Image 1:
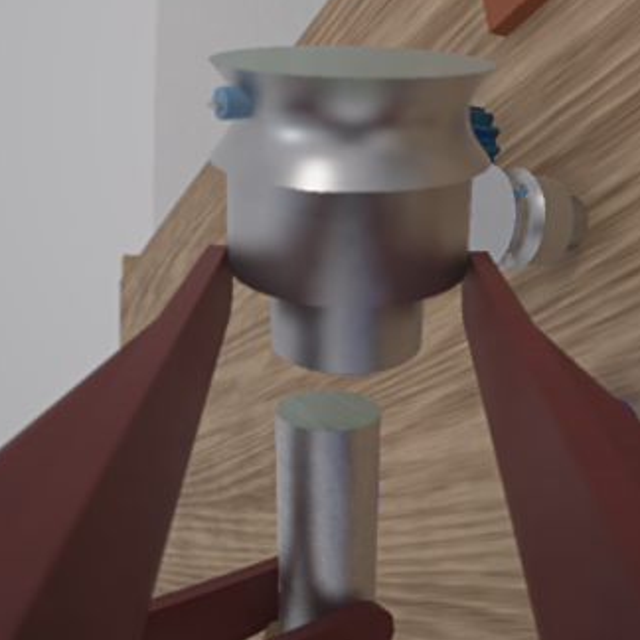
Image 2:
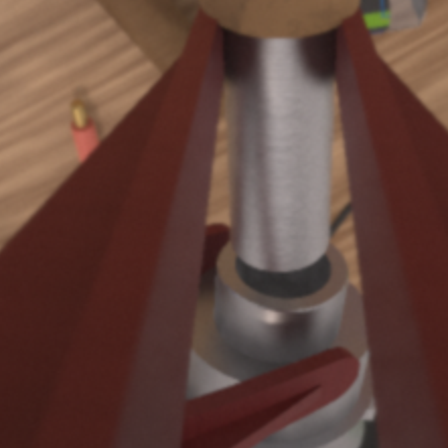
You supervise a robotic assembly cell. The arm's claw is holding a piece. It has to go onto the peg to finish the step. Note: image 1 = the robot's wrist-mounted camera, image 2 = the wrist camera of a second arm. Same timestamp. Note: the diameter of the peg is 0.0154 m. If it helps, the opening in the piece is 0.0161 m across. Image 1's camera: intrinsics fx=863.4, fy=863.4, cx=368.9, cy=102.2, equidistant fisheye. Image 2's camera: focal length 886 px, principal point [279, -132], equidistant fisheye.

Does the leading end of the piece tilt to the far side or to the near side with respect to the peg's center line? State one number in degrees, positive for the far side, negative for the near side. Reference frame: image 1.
5.7
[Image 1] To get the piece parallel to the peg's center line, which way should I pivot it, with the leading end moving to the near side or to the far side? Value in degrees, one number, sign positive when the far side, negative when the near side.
-5.7
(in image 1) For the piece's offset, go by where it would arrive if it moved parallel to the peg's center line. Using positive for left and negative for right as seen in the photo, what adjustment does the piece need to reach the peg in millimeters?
+2.4 mm
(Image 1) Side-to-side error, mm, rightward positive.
2.4 mm
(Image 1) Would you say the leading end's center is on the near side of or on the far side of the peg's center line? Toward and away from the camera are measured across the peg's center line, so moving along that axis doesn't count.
far side
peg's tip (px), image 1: [328, 409]
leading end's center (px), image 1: [346, 342]
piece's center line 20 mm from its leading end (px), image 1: [348, 210]
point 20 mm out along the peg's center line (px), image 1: [329, 278]
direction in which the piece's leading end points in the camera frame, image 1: [-0.03, 0.99, 0.16]
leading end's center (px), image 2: [283, 265]
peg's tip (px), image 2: [279, 237]
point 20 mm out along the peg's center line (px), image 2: [279, 320]
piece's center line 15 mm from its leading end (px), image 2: [276, 326]
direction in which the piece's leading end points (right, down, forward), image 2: [0.08, -0.96, -0.28]
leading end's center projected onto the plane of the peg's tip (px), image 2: [283, 223]
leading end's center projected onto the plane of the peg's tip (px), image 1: [345, 403]
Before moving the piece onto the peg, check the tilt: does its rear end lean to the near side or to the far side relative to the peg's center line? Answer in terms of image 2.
near side
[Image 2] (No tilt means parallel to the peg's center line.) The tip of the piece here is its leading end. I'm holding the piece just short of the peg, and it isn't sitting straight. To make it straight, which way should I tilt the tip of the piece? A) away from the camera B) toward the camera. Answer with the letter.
B
